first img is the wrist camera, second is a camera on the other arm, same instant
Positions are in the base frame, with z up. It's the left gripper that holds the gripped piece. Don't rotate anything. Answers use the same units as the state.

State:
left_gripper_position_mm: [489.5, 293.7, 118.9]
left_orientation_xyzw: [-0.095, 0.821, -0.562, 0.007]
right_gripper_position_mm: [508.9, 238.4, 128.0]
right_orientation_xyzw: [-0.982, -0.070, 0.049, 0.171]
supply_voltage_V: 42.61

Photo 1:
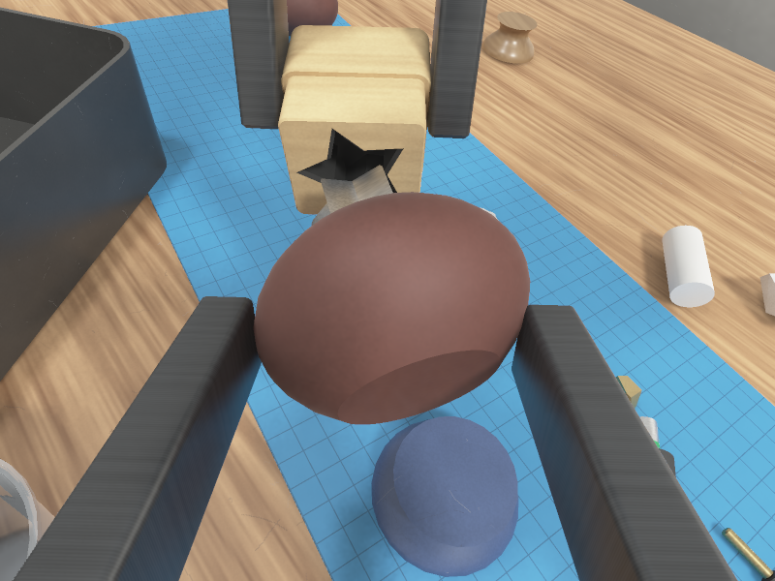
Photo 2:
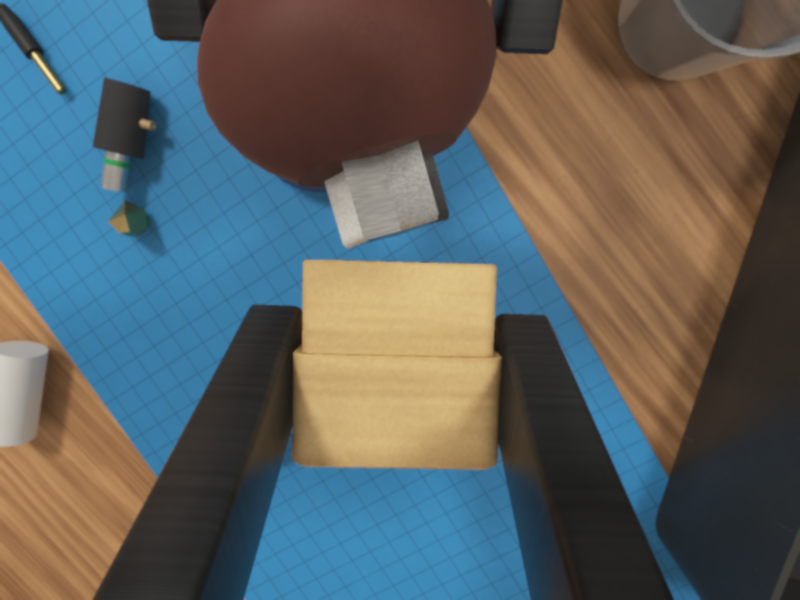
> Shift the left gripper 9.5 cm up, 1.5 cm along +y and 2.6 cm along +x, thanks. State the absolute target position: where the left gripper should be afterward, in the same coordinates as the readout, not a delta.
[515.5, 308.7, 213.9]
